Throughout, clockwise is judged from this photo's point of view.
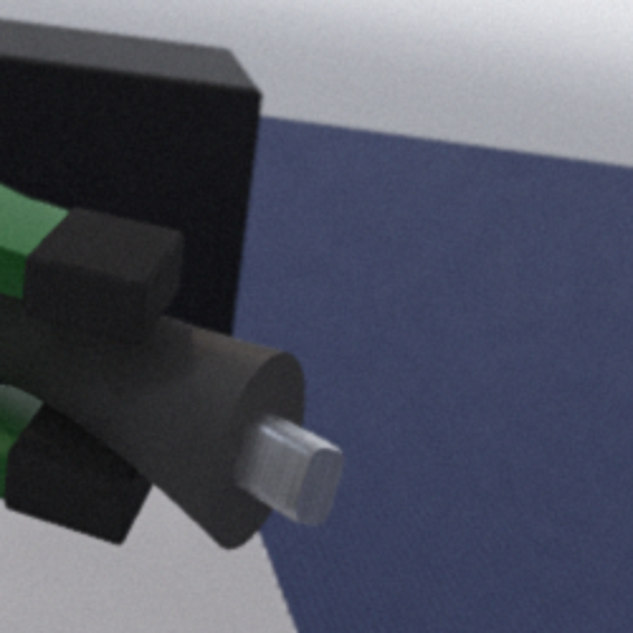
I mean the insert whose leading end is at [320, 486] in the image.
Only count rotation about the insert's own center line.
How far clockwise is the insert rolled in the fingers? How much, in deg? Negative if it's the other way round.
17
